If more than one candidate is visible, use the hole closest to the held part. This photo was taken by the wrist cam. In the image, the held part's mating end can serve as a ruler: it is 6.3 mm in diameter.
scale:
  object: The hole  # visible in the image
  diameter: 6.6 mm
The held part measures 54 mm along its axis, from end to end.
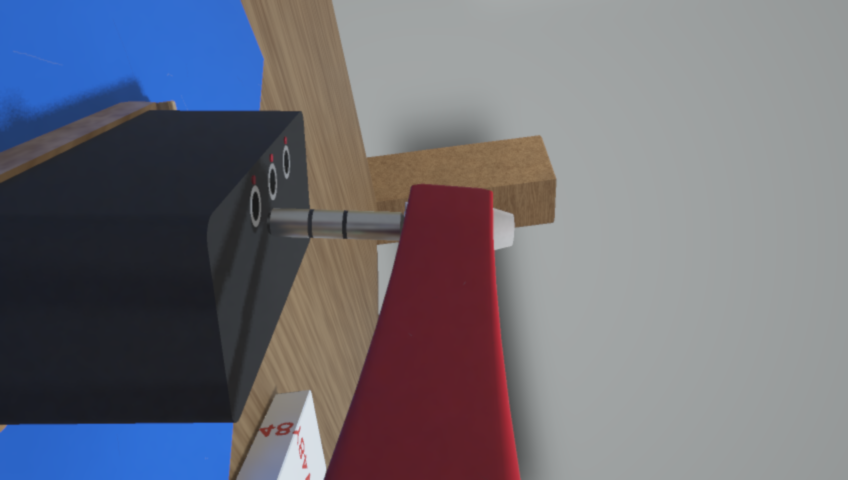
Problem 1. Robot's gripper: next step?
Move the held part 4 mm toward the top of the picture and 1 mm further from the camera. Then guide it straight in.
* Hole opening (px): (255, 206)
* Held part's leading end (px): (269, 222)
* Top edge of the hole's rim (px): (255, 191)
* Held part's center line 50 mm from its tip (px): (494, 229)
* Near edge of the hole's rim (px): (251, 206)
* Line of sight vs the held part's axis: 76.0°
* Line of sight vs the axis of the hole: 75.7°
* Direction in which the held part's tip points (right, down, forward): [-1.00, -0.03, -0.01]
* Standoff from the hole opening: 3 mm
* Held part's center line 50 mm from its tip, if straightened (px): (494, 222)
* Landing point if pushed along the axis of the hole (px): (254, 222)
